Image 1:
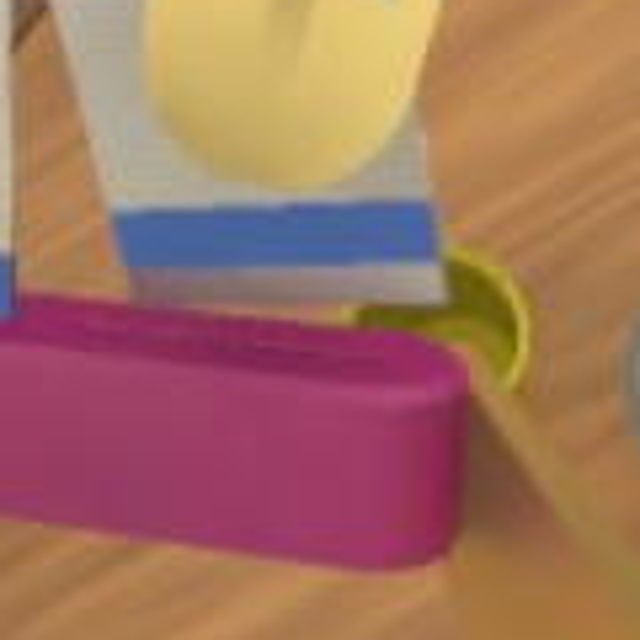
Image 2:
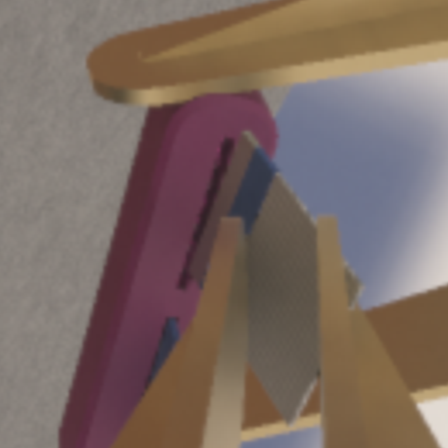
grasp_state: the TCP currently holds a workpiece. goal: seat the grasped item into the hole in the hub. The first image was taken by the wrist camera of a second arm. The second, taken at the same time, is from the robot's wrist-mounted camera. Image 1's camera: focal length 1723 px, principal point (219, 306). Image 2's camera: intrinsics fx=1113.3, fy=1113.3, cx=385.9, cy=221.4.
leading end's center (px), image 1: (287, 302)
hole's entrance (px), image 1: (229, 342)
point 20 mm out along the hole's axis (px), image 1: (233, 115)
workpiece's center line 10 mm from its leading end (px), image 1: (265, 202)
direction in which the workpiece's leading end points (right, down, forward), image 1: [0.20, 0.83, 0.53]
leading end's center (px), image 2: (217, 203)
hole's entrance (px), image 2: (204, 216)
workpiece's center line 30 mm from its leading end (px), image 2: (312, 341)
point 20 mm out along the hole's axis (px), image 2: (228, 290)
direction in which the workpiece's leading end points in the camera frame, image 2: [-0.52, -0.65, 0.55]
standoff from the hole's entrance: 4.1 mm
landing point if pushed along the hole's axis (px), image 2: (212, 189)
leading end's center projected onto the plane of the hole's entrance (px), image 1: (286, 348)
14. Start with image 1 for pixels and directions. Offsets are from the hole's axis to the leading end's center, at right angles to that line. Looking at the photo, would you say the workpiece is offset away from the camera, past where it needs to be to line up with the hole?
No
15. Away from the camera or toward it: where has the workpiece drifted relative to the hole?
Toward it
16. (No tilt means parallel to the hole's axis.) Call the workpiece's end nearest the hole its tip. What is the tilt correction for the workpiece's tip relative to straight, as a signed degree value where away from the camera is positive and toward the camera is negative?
-16.1°
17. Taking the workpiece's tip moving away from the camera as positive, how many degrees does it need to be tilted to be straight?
-16.1°
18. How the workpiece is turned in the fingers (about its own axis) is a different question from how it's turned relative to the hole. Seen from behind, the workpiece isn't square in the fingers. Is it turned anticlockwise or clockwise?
clockwise
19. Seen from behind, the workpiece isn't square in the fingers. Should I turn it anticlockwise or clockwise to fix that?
anticlockwise
